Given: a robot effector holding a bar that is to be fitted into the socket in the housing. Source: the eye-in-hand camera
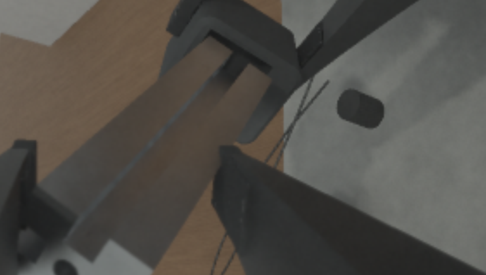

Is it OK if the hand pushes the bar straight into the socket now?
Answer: Not yet. Swing the bar's tail end 13 degrees to the right and 9 degrees further from the camera, pivoting on its tip. Twist it 2 degrees clockwise, as seen from its tail end. Then push it straight in.
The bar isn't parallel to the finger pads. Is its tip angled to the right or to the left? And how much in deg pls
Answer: right, 25 degrees
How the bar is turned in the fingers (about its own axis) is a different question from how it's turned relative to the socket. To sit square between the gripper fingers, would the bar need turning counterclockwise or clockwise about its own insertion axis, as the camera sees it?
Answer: Counterclockwise
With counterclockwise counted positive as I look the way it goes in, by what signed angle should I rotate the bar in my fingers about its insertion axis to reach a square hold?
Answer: 26°
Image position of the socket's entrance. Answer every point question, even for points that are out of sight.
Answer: x=222, y=75
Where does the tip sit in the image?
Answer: x=221, y=86
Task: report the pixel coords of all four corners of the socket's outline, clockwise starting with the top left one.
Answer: x=210, y=28, x=273, y=67, x=232, y=120, x=172, y=84
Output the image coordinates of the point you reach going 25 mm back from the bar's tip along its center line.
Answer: x=204, y=106
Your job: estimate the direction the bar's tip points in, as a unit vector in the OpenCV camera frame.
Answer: [0.43, -0.40, 0.81]
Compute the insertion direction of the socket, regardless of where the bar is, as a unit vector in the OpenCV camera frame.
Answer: [0.21, -0.56, 0.80]
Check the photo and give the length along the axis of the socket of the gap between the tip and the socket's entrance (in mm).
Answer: 10 mm
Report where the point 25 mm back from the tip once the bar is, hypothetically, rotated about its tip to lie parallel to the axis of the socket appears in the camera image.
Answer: x=219, y=117
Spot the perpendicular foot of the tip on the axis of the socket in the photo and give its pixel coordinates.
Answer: x=221, y=86
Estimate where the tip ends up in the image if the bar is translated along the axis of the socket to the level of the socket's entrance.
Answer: x=222, y=76
